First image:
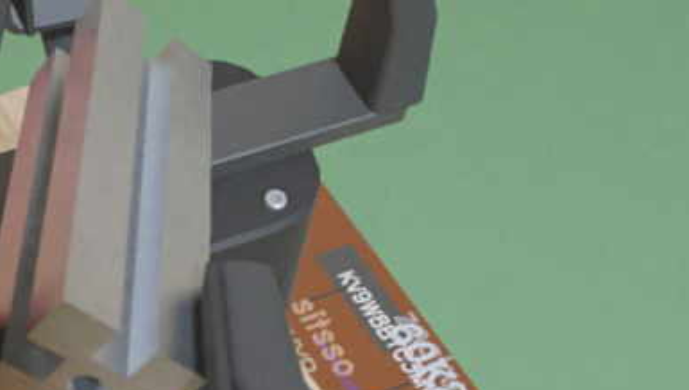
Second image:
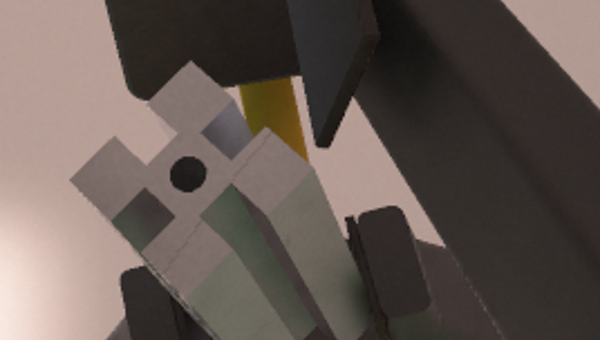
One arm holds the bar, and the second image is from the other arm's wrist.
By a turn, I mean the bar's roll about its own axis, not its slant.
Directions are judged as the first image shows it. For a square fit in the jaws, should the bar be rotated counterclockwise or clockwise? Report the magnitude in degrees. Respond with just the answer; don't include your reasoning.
Counterclockwise, 32°
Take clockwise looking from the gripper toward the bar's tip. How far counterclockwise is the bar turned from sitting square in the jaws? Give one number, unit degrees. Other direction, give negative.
-32
